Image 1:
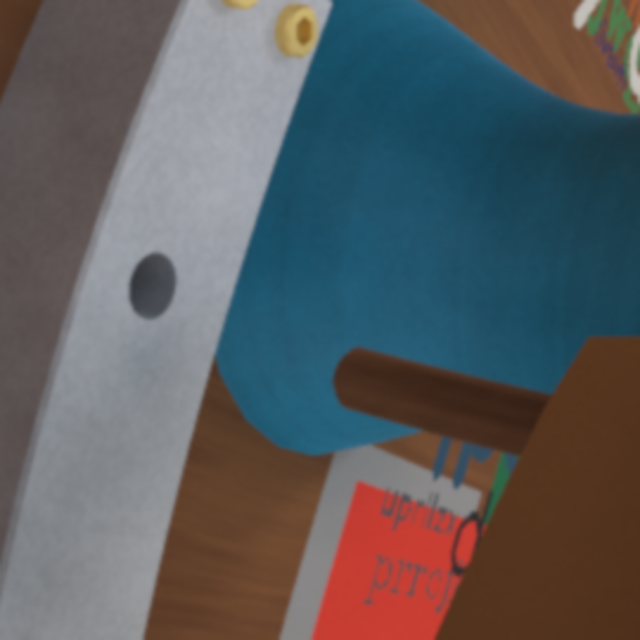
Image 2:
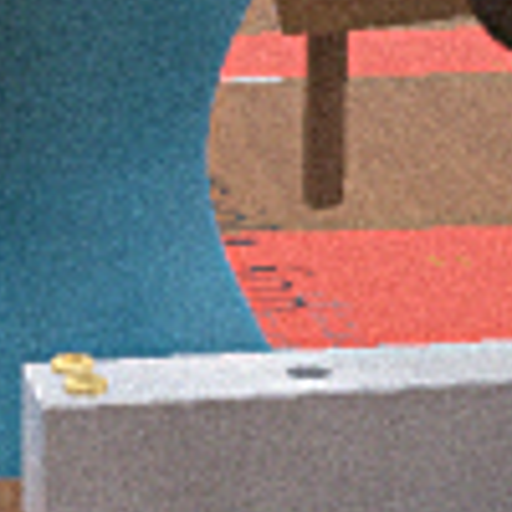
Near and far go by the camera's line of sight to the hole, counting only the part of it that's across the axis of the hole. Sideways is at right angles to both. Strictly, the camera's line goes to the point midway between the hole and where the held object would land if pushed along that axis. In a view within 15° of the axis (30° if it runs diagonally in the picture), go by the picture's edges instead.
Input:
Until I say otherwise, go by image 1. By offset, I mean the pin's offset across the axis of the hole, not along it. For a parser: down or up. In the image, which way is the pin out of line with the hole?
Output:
down
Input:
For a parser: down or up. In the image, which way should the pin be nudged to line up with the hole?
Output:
up
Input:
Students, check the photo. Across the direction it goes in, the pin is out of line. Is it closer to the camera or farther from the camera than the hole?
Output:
Farther
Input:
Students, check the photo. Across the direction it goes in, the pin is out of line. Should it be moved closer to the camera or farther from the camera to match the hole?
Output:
Closer
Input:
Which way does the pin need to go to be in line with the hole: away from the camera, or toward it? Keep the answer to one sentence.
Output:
It needs to go toward the camera.
